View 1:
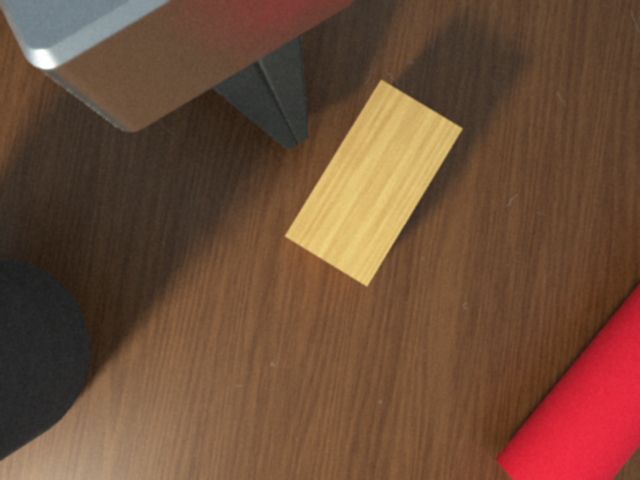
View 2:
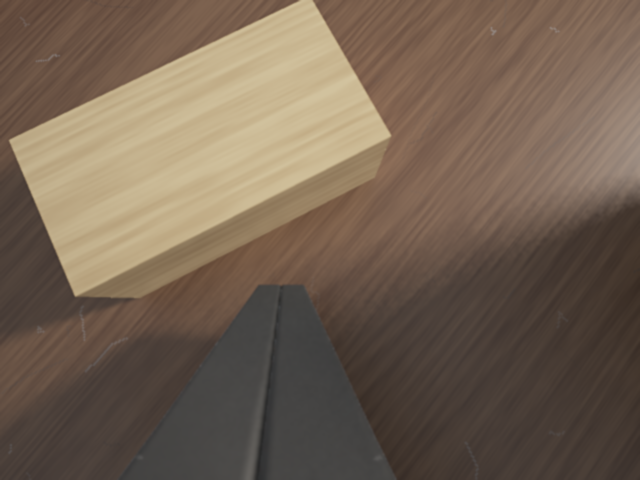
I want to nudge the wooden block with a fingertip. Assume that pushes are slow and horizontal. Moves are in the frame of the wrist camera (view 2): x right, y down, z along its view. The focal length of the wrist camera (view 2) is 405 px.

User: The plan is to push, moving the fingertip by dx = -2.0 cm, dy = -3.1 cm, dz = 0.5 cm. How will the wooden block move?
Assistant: It slides, and turns clockwise by about 20° (seen from above).
